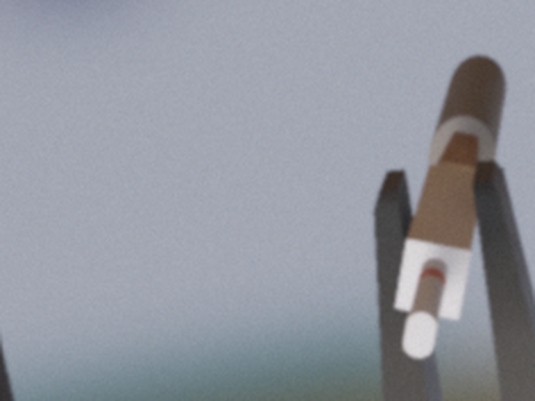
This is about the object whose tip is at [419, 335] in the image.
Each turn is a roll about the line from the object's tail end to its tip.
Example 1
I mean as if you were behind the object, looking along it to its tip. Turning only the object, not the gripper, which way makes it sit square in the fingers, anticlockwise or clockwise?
clockwise
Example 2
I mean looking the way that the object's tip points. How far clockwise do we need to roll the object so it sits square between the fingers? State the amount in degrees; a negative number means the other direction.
17
